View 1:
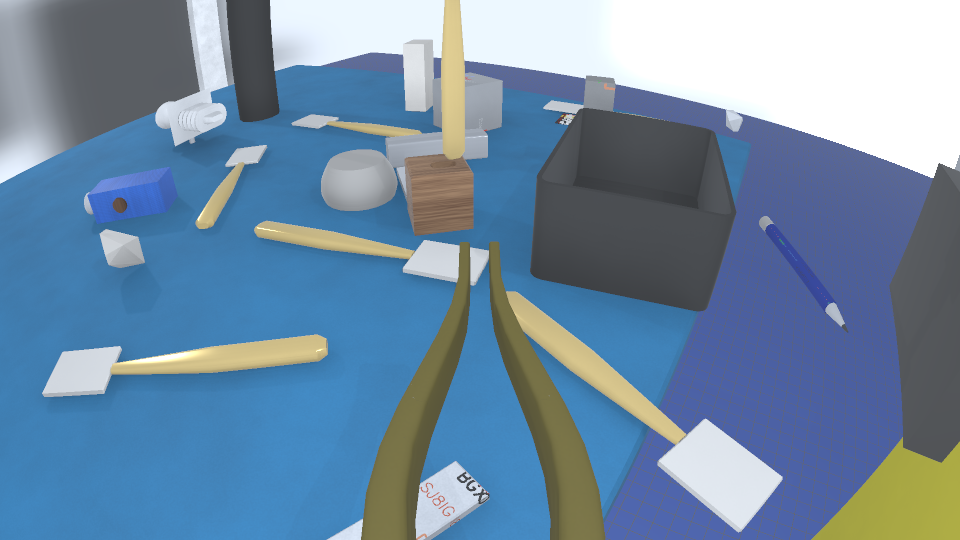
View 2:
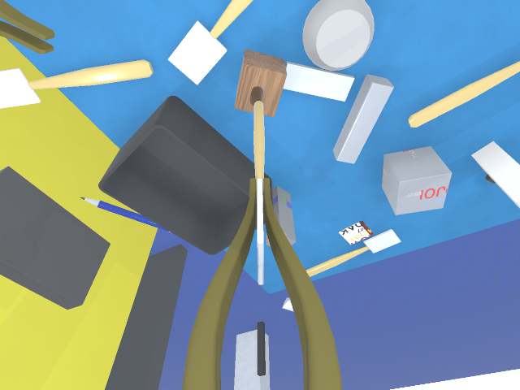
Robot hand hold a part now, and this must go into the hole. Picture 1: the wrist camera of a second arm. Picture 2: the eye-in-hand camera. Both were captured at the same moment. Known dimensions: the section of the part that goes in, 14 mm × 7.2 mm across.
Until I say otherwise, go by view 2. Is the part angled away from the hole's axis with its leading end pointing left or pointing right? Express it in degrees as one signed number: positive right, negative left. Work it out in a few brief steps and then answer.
Leading end at (258, 107)
50 mm back along its center line: (259, 140)
If it were straight, that would be at (259, 140)
The difference has a component of 0.0 px right
At about 1.51 px/mm, that's 0.0 / 1.51 = 0.0 mm
Its back end leans asin(0.0 / 50) = 0° that way
=> 0
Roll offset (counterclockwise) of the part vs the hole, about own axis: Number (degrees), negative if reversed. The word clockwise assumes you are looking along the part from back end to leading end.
14
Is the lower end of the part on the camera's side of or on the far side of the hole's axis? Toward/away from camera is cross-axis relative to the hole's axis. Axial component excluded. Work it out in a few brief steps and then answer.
View 2: leading end at (258, 107), hole at (256, 96)
View 1: leading end at (454, 157), hole at (443, 164)
Let g be the gap along the axis, d the offset away from view 2's camera, and s the offset to the right in view 2
s ≈ 1.8 mm
In view 2 it looks 8.0 mm out along the axis: 0.4 g + 0.92 d - 0.01 s = 8.0
In view 1 it looks 3.8 mm out along the axis: 0.92 g + 0.15 d + 0.35 s = 3.8
Solving: g = 2.2 mm, d = 7.8 mm
=> far side
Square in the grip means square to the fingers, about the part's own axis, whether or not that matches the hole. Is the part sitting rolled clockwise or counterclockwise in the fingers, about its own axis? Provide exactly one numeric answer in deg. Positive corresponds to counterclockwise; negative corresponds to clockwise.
0
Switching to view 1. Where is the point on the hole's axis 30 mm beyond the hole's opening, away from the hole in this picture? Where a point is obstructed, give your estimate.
(442, 115)
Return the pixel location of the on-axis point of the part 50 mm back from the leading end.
(453, 75)
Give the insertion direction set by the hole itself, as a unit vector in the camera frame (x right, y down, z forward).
[-0.01, 0.82, 0.57]
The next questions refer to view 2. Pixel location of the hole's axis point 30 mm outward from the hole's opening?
(256, 114)
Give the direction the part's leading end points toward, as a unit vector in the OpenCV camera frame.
[-0.01, -0.66, 0.75]
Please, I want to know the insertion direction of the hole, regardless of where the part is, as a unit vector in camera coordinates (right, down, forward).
[-0.01, -0.66, 0.75]
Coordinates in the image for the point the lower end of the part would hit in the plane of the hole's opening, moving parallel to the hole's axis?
(258, 105)
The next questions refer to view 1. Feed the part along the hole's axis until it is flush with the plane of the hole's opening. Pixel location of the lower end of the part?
(454, 160)
